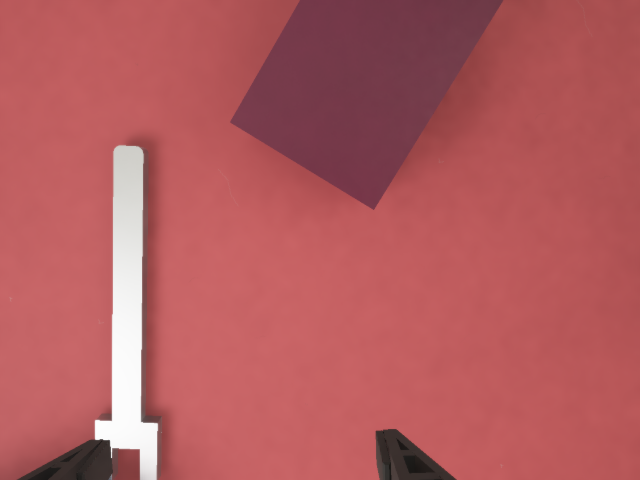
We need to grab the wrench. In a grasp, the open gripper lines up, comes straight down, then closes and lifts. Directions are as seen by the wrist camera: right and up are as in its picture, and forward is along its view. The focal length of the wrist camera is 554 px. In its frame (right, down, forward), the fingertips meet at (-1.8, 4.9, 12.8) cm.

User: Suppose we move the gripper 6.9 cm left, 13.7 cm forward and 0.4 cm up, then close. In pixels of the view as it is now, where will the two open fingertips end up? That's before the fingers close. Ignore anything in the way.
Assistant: (74, 336) and (201, 331)

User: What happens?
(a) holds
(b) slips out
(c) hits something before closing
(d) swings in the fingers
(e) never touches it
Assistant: a

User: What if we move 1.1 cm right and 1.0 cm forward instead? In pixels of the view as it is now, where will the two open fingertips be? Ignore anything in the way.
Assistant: (170, 439) and (414, 431)

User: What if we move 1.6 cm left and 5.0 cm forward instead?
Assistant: (119, 395) and (309, 388)

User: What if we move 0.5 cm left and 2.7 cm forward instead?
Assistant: (131, 417) and (348, 410)
